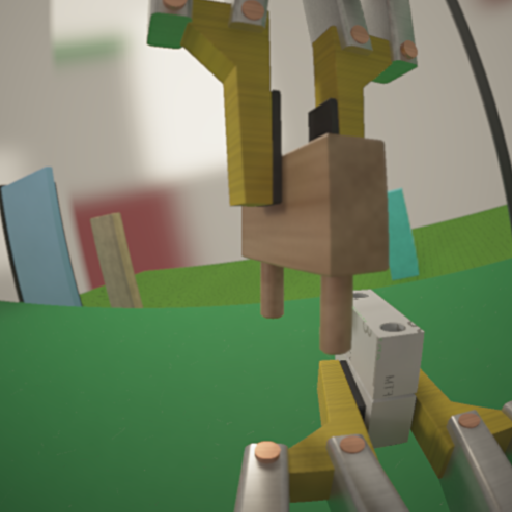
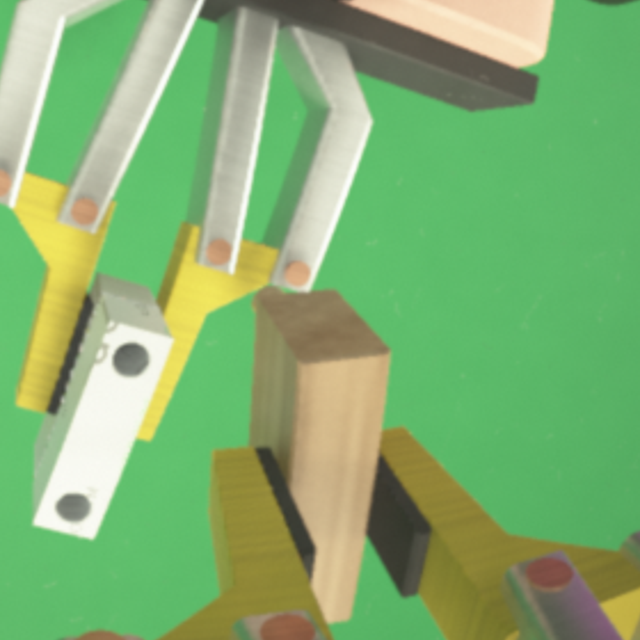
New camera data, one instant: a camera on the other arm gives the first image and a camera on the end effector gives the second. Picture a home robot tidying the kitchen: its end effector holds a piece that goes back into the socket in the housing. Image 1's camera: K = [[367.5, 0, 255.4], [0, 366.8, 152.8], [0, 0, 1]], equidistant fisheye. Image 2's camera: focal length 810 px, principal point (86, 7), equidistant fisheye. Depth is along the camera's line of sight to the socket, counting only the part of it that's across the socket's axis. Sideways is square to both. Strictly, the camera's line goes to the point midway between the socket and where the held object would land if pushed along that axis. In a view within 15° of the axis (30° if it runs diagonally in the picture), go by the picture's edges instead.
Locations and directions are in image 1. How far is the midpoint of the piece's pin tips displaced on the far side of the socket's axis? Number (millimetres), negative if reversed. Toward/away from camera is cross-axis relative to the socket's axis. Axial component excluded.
-20.3
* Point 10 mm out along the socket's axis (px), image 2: (106, 467)
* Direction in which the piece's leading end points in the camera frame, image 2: [-0.03, -0.02, 1.00]
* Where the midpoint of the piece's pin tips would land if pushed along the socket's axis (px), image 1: (298, 338)
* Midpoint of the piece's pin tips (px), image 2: (263, 382)
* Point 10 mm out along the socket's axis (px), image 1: (375, 270)
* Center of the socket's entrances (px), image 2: (101, 437)
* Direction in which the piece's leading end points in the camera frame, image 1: [0.00, 0.98, -0.20]
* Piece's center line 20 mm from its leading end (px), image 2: (298, 448)
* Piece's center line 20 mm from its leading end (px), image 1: (299, 231)
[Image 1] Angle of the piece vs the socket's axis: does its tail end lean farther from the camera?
Yes
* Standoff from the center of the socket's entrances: 1.5 mm
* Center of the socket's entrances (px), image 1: (374, 309)
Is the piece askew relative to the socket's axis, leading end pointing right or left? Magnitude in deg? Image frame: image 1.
1.1 degrees right
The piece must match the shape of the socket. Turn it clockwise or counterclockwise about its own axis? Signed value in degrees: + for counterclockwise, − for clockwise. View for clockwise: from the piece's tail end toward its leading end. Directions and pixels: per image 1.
-19.5
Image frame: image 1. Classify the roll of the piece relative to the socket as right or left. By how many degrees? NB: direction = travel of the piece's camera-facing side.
19.5 degrees right
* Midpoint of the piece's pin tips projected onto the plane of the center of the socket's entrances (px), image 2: (261, 378)
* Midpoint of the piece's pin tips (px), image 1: (298, 331)
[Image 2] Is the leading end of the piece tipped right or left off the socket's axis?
Right
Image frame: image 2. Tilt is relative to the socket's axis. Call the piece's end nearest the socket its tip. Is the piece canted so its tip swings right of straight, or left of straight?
Right
